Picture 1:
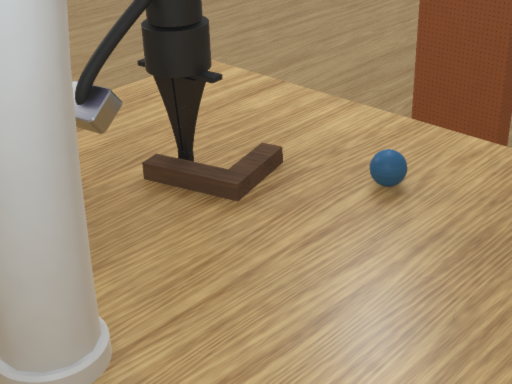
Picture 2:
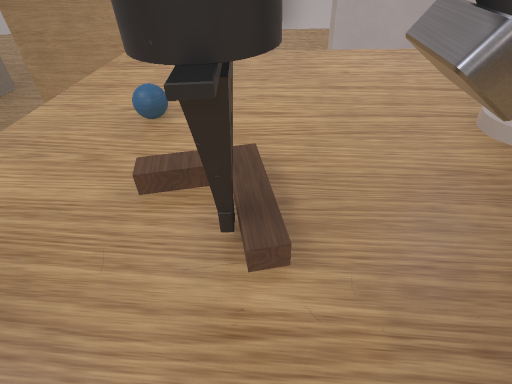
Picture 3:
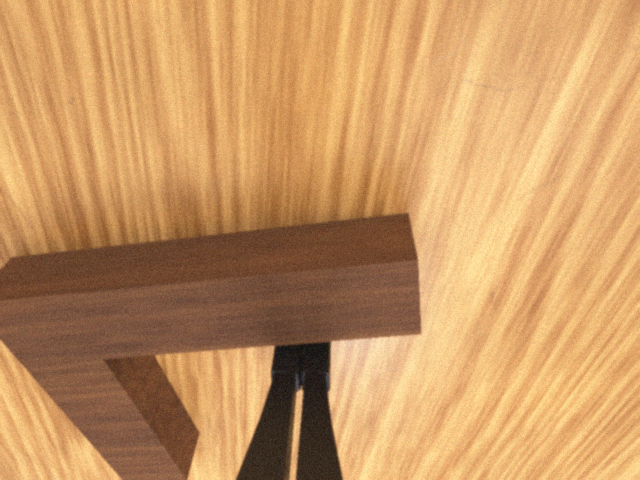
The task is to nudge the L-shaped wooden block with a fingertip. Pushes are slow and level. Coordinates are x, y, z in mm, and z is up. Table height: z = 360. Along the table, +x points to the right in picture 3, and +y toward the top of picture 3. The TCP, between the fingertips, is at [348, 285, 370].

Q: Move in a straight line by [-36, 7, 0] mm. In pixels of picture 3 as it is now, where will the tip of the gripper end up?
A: [188, 315]

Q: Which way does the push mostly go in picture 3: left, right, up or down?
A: left

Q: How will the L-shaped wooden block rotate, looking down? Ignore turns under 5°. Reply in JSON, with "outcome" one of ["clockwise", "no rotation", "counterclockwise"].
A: {"outcome": "counterclockwise"}
